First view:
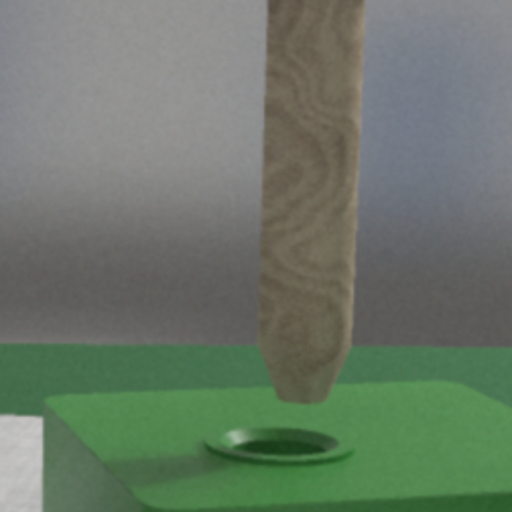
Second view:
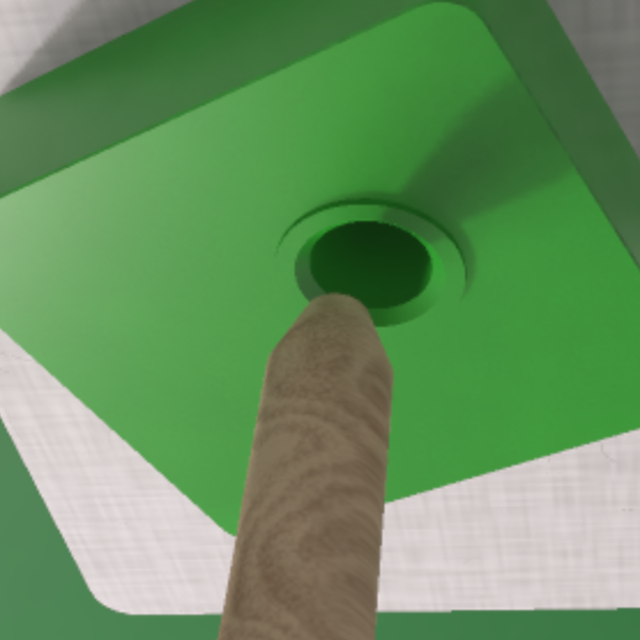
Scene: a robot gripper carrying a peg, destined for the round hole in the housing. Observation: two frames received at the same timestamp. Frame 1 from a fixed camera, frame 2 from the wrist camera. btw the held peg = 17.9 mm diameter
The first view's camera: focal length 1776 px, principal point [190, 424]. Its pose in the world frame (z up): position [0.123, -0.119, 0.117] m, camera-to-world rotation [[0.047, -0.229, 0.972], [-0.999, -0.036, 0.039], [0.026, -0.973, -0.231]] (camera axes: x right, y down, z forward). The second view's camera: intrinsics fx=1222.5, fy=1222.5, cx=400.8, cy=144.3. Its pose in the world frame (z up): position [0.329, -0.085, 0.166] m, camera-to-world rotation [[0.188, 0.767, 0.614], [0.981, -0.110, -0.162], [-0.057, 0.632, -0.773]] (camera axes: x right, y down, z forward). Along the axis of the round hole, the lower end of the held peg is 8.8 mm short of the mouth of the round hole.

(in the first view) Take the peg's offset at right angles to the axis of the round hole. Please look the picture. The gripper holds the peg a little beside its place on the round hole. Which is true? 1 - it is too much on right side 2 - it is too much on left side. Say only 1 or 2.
1
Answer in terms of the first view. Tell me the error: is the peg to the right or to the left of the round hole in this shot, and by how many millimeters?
To the right, 4.0 millimeters
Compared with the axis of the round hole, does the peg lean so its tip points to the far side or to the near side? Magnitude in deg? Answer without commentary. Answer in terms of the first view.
0 deg
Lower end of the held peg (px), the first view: [302, 398]
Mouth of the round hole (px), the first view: [279, 441]
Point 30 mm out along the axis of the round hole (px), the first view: [285, 287]
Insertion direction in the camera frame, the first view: [-0.03, 0.97, 0.23]
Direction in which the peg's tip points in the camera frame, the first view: [-0.02, 0.97, 0.23]
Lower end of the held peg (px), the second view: [337, 316]
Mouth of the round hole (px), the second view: [369, 275]
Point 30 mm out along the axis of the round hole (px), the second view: [352, 436]
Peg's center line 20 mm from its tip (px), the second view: [323, 427]
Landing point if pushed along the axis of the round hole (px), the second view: [342, 273]
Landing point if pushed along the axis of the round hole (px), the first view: [300, 443]
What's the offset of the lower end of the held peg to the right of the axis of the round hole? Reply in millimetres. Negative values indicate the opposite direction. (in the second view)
-4.1
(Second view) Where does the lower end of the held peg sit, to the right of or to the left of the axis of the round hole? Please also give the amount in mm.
Left, 4.1 mm
